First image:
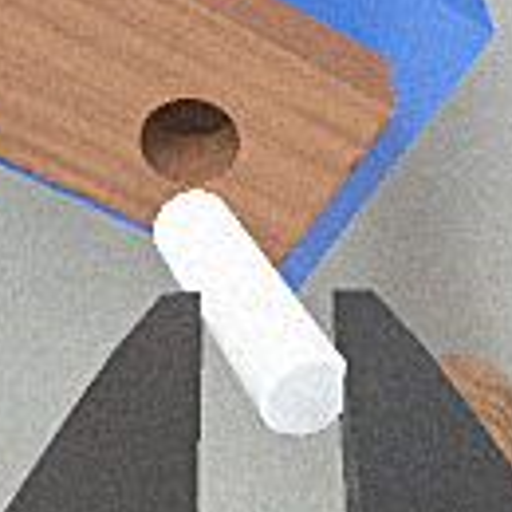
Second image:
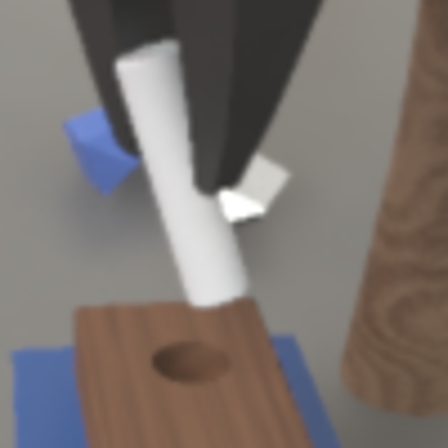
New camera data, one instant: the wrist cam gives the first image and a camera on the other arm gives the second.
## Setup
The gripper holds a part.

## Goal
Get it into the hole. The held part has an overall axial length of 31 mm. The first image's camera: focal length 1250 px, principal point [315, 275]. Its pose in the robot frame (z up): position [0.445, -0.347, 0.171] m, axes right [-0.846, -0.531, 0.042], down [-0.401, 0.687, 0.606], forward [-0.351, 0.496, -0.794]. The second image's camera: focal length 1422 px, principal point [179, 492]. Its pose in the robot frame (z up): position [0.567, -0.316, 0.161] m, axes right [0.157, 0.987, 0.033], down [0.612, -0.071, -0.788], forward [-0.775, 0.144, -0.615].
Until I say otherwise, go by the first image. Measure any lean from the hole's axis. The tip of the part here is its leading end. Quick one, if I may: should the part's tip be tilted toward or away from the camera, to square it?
Toward

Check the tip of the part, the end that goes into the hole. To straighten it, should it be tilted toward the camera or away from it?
Toward the camera

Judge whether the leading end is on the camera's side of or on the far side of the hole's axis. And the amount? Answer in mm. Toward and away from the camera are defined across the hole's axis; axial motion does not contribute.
far side, 4.5 mm

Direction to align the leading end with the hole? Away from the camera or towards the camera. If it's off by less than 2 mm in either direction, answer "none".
towards

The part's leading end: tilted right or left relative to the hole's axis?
left

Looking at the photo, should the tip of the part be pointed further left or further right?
It should be pointed further right.

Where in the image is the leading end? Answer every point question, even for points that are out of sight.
[191, 225]

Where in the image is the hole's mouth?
[189, 142]

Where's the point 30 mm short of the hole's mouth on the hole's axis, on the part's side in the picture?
[175, 335]

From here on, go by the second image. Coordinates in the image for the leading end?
[219, 295]

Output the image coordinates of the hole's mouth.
[190, 362]

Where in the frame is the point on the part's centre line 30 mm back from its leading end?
[149, 63]

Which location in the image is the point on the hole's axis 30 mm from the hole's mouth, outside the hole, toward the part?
[200, 142]

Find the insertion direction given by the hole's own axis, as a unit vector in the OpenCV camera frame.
[-0.03, 0.79, 0.62]

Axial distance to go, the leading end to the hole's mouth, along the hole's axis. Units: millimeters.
8.1 mm

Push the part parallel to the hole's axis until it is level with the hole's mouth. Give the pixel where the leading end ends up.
[216, 349]

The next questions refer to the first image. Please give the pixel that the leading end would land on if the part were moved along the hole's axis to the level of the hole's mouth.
[194, 180]

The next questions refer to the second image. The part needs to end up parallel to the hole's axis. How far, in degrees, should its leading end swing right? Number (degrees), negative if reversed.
-18.7
